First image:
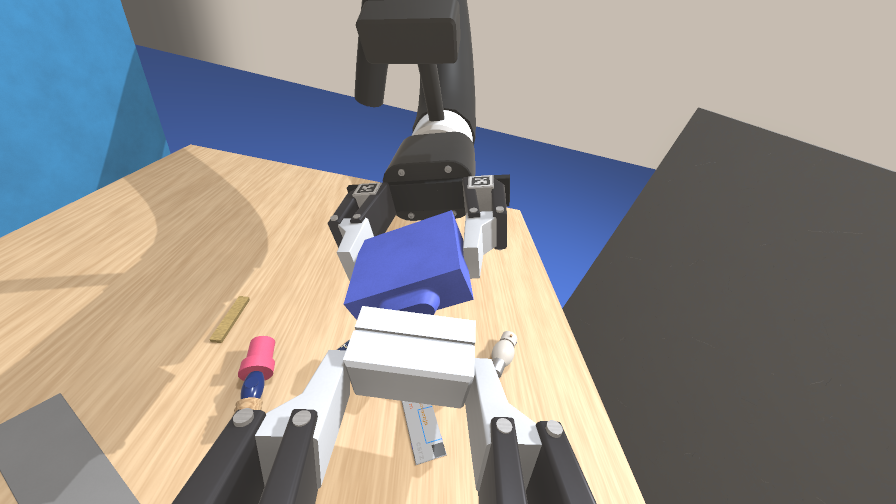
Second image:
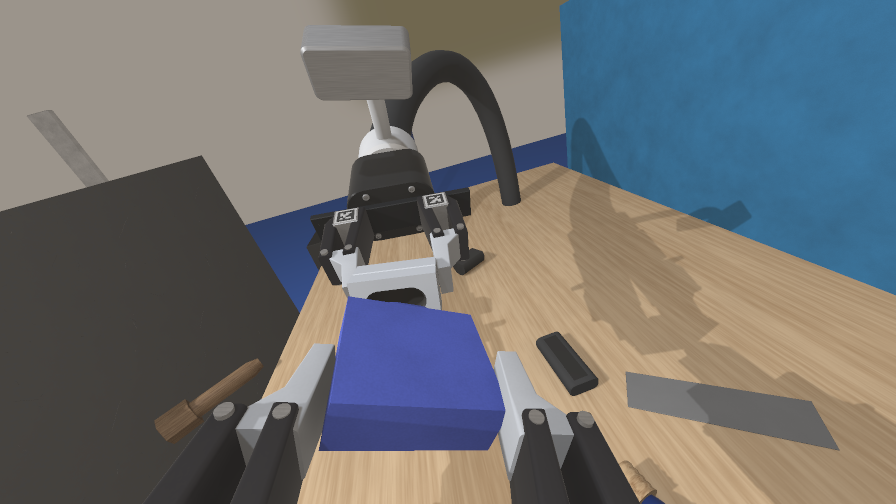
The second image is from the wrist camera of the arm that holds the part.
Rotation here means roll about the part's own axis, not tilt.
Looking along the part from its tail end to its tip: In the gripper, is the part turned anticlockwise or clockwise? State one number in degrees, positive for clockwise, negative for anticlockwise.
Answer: 13
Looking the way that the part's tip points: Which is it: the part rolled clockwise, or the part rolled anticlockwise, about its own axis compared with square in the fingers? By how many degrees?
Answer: Clockwise, 13°
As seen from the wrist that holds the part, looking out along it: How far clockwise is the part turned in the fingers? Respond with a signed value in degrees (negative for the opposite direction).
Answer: 13
